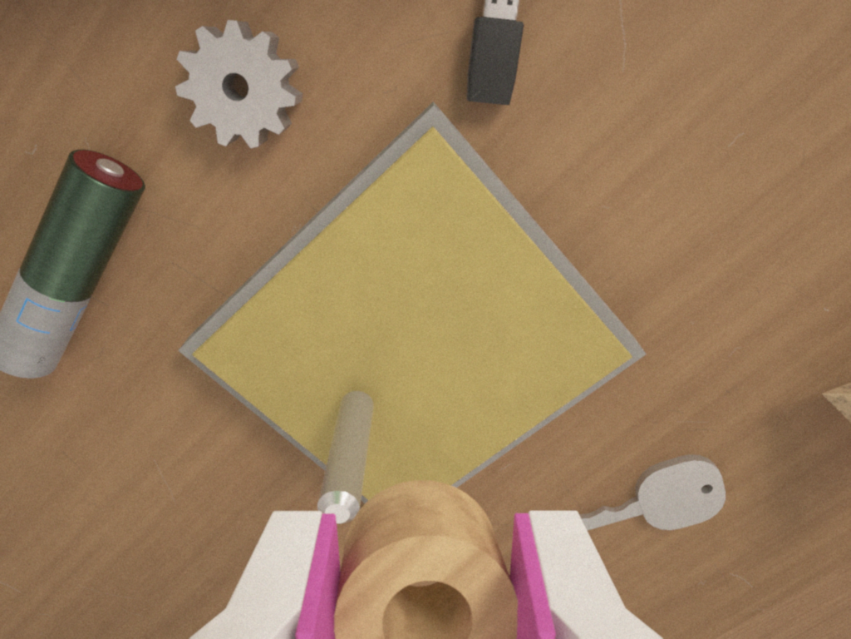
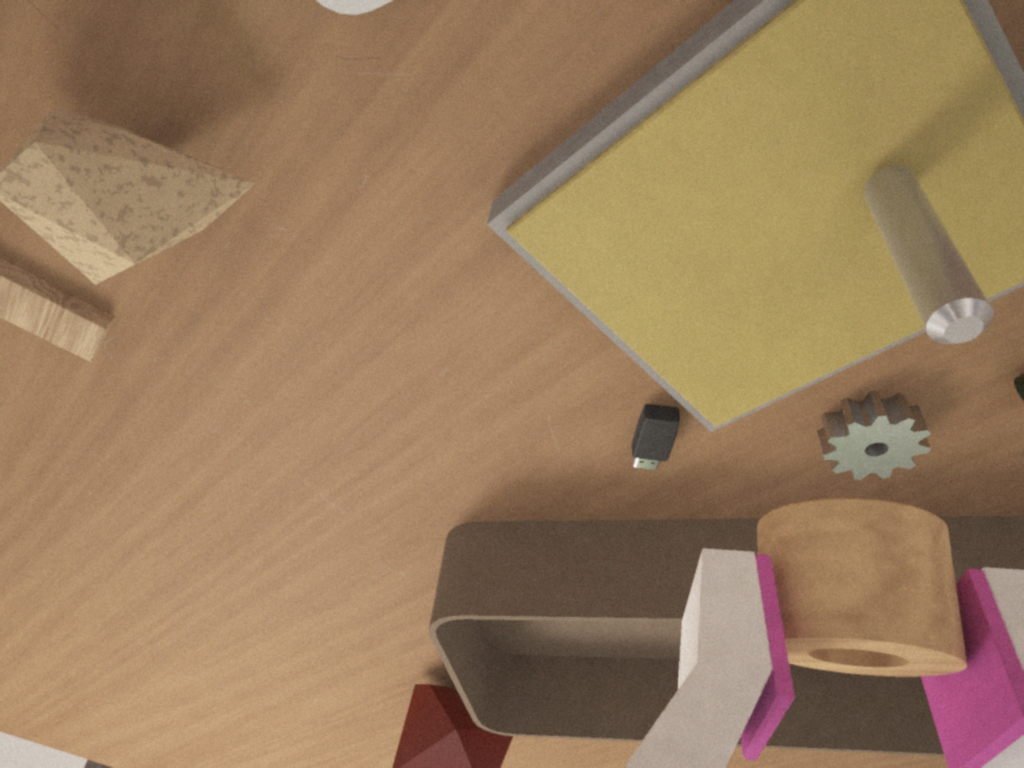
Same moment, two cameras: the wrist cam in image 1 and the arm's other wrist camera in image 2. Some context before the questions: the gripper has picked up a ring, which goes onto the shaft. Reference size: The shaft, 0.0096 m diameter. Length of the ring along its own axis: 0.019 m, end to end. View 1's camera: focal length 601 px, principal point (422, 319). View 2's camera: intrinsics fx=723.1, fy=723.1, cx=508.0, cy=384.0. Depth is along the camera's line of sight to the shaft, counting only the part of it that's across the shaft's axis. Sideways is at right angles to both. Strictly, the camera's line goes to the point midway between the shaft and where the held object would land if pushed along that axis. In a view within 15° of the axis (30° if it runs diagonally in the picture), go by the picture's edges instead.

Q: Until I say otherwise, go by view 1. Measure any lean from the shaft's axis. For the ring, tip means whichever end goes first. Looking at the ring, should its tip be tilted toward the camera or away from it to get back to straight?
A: toward
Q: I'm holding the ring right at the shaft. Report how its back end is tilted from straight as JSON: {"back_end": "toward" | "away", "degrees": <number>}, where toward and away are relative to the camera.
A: {"back_end": "toward", "degrees": 17}
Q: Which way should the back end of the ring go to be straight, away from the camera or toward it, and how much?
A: Away from the camera, 17 degrees.
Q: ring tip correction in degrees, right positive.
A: 2
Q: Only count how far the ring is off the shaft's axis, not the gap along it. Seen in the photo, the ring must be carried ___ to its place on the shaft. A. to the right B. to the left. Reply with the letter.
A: B
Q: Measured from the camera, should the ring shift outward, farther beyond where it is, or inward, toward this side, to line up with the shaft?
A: Outward
